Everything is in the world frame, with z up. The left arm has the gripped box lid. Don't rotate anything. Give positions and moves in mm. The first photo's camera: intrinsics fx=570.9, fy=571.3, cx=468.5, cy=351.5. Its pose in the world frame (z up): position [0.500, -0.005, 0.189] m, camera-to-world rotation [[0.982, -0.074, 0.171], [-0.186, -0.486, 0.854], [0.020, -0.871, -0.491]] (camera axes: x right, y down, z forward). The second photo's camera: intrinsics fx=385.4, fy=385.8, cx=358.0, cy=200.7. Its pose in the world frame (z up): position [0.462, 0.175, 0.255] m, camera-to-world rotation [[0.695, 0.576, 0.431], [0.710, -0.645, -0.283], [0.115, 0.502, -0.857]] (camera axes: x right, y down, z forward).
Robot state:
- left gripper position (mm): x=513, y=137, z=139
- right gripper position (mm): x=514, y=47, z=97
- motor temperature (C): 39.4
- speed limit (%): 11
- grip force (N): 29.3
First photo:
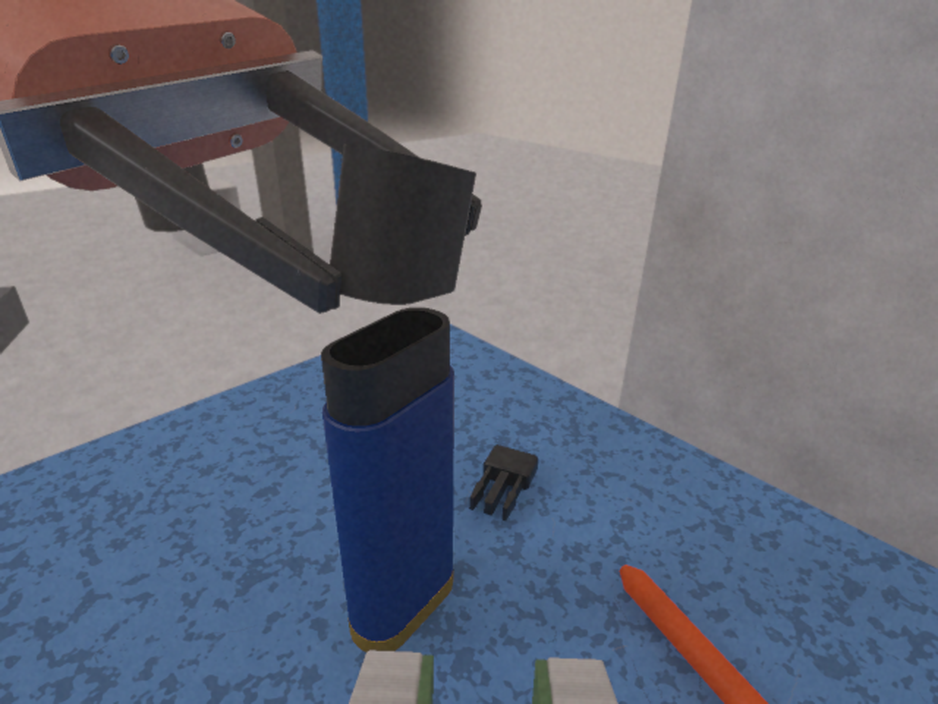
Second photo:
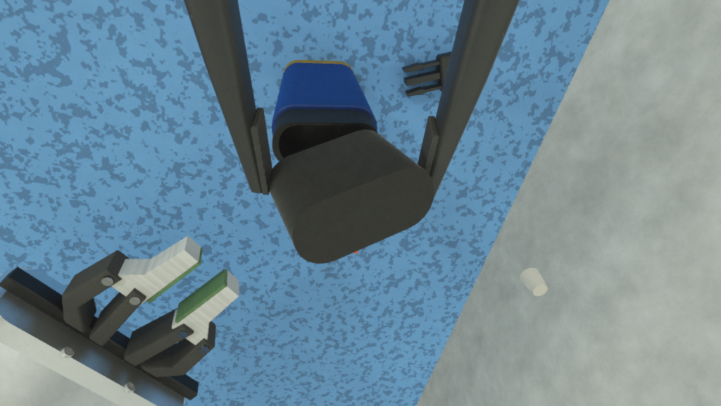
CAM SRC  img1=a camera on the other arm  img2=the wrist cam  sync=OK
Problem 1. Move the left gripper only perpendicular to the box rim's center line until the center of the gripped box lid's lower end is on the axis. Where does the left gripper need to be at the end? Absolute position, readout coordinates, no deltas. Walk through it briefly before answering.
Now at x=513, y=137, z=139
Move by x=-2, y=2, z=0
x: 513 - 2 = 511
y: 137 + 2 = 139
z: 139 + 0 = 139
Answer: x=511, y=139, z=139
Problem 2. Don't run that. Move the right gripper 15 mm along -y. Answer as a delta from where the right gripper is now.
x=0, y=-15, z=0
